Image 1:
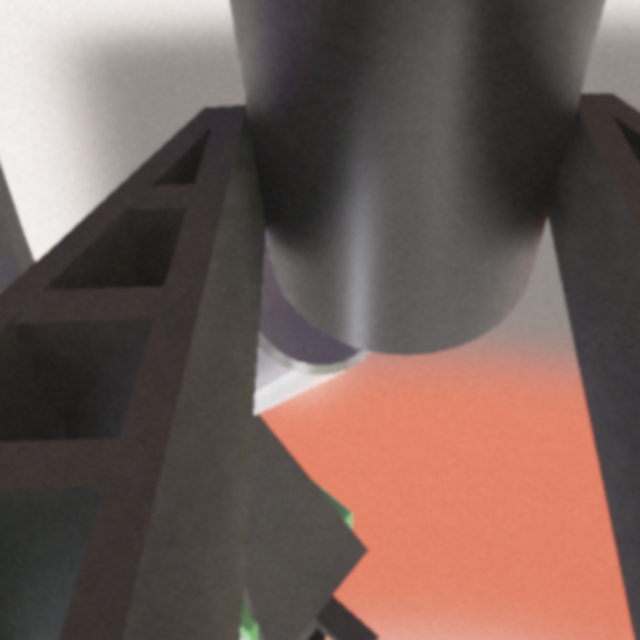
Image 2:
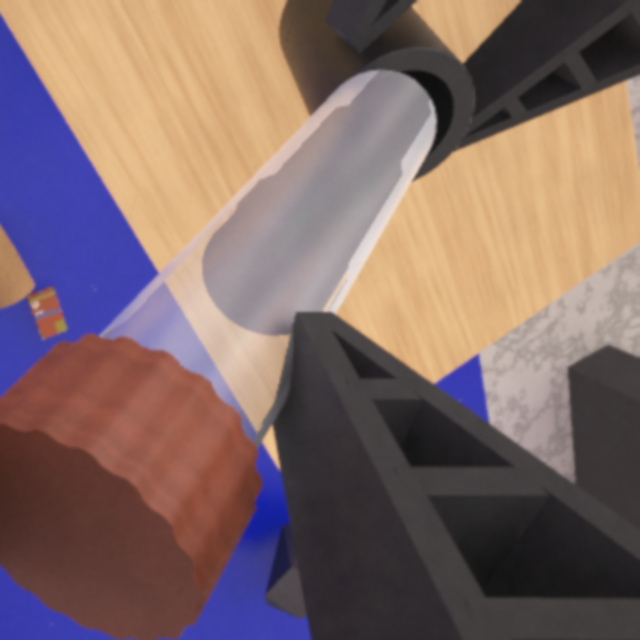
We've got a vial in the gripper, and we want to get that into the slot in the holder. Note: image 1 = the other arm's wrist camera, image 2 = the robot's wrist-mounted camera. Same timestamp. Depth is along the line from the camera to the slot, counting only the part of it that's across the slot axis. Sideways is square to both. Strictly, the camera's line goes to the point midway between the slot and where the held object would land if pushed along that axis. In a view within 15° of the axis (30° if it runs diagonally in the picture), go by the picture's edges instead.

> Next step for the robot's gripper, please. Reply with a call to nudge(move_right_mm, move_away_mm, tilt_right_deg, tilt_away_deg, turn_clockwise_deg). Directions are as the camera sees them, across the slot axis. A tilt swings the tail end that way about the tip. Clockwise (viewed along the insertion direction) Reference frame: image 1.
nudge(11.1, -2.3, 23, -17, 0)

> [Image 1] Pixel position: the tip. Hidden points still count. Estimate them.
(317,292)

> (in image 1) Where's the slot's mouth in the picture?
(401,241)

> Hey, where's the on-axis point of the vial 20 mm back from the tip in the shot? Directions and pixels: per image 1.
(273,326)

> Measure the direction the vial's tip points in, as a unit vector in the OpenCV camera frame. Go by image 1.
[0.40, -0.36, -0.85]

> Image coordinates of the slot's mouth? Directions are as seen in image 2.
(398,124)

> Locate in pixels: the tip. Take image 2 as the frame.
(376,127)

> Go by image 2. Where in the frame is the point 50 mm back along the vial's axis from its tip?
(298,232)

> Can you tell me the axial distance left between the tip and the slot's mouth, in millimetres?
14.4 mm

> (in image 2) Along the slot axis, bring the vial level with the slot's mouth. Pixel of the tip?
(360,98)

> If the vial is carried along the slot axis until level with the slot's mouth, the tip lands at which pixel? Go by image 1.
(311,228)

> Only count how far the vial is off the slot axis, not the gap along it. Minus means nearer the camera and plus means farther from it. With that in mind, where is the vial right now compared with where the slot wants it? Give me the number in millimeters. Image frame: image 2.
-10.7 mm

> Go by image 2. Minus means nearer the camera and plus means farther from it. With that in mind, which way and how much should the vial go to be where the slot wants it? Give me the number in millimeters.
+10.7 mm
